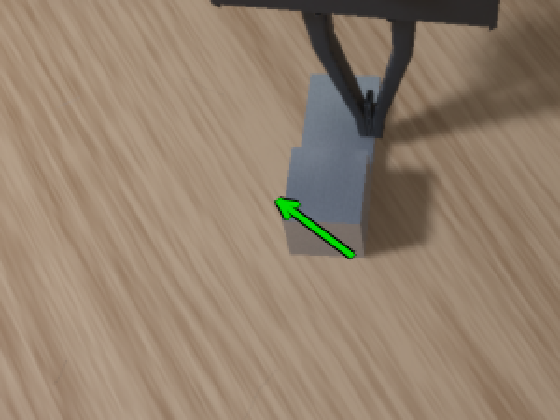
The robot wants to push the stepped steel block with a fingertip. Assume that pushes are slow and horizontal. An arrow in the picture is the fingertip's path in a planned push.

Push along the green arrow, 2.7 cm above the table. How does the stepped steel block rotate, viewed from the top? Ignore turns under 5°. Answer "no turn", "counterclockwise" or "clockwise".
clockwise

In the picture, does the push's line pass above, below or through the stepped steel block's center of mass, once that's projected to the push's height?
Below it

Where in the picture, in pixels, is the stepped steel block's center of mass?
(332, 180)

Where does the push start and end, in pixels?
From (351, 254) to (279, 201)
